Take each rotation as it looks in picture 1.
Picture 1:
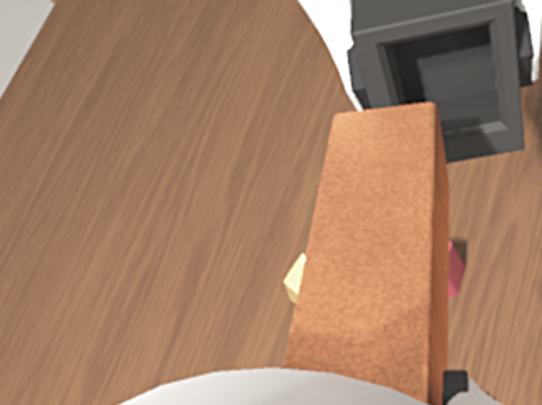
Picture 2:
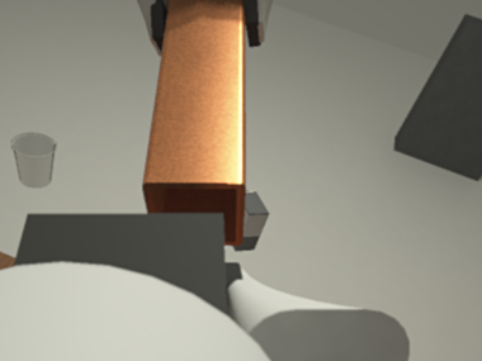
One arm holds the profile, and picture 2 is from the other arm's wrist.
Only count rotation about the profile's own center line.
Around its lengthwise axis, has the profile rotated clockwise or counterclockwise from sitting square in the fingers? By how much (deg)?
8° counterclockwise

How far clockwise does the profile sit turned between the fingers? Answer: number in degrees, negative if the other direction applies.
-8
